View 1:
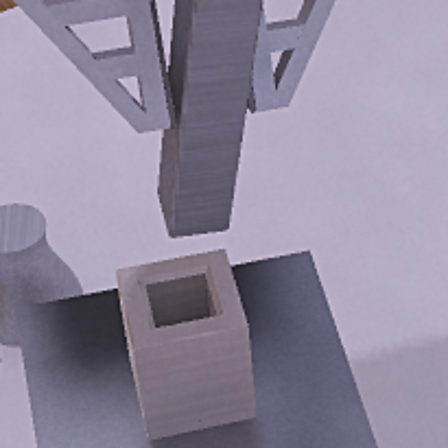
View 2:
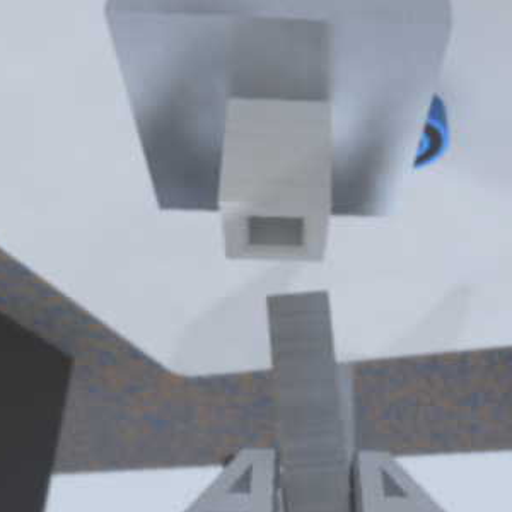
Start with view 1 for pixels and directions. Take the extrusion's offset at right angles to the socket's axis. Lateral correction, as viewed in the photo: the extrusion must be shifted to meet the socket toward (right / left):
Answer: Left
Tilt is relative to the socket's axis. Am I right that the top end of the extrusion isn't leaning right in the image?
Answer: No
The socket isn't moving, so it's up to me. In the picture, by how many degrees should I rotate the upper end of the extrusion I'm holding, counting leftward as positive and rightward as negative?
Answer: 8.0°
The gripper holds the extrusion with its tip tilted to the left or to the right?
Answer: The tip is tilted to the left.
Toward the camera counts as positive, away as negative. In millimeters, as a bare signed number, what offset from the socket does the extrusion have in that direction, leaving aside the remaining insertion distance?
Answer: -4.4
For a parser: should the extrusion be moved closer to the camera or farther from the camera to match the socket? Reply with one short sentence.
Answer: It should be moved closer to the camera.
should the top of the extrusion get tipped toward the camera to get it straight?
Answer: no
